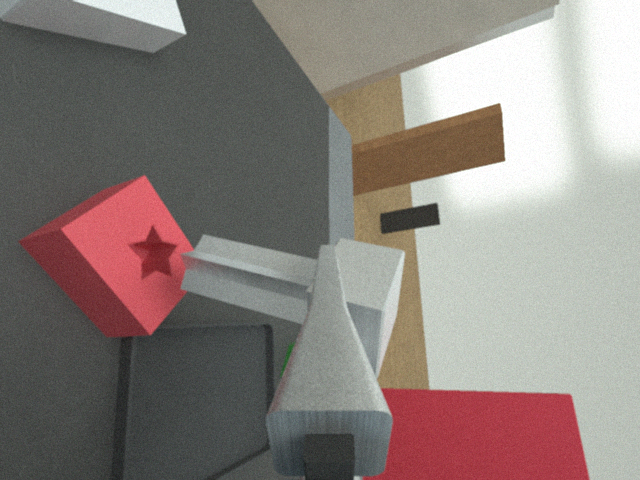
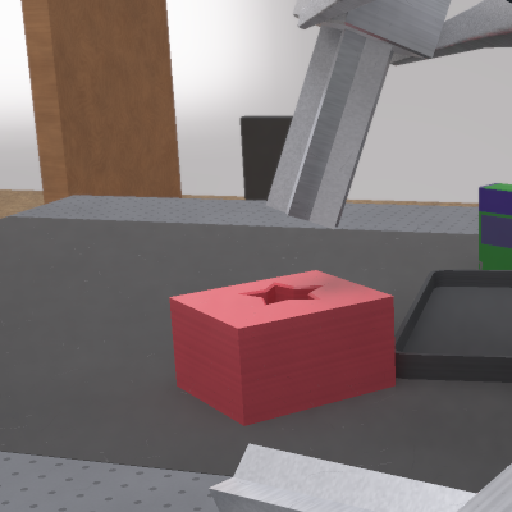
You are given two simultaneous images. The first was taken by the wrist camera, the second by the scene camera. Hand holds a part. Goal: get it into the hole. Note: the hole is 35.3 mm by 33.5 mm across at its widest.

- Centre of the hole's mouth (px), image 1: [156, 254]
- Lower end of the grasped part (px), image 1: [197, 264]
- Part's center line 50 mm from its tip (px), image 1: [275, 283]
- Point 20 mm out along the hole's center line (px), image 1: [179, 249]
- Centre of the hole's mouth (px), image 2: [284, 292]
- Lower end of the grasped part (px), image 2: [304, 218]
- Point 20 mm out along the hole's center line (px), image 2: [281, 247]
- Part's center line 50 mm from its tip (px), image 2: [340, 103]
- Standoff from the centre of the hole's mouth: 32.3 mm
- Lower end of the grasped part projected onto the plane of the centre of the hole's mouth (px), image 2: [307, 292]
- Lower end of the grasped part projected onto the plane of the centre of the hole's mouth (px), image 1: [158, 270]
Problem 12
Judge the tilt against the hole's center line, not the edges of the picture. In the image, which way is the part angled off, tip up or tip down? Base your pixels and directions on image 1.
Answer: Tip up
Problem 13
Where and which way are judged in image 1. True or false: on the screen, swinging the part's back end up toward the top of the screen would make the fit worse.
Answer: False
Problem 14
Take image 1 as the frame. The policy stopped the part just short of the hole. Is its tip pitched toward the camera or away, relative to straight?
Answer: Its tip is pitched toward the camera.
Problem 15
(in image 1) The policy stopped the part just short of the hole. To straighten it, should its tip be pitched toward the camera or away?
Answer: Its tip should be pitched away from the camera.
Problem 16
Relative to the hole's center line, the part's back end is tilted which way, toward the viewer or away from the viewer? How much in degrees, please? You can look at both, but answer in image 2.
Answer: Away, 6 degrees
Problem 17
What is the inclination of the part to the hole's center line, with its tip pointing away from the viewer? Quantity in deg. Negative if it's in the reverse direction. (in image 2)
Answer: -6
